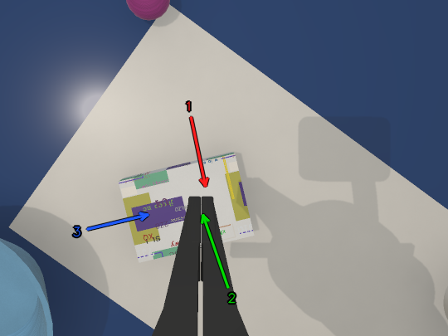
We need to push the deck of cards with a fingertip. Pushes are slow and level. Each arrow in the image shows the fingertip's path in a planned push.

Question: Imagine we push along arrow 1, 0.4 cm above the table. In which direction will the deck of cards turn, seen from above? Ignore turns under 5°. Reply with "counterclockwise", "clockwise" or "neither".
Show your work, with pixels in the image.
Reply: The push goes from [191, 117] to [205, 185].
In the image, it goes mostly down.
The center of mass is at [187, 205].
The push's line passes right of the center of mass.
Pushing down, right of the center of mass, turns it clockwise.
Answer: clockwise
